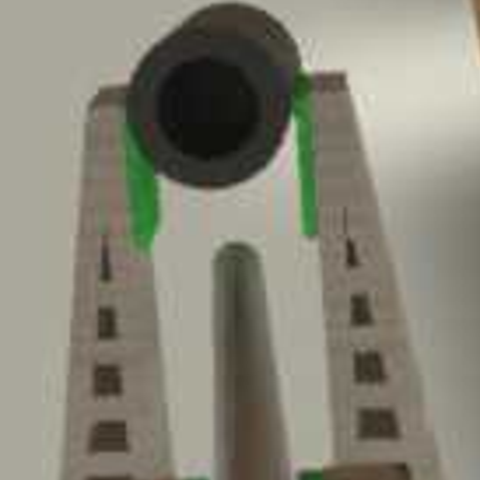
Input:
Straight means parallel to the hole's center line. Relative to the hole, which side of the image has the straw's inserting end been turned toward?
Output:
Left
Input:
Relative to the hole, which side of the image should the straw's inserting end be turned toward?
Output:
Right
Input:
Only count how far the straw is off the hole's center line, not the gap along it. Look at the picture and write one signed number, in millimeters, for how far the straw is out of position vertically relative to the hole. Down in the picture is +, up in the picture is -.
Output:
+16 mm
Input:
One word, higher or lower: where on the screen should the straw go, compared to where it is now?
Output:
higher
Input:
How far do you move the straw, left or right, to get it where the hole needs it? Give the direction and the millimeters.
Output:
4 mm left
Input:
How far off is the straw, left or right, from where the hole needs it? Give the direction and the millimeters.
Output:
4 mm right
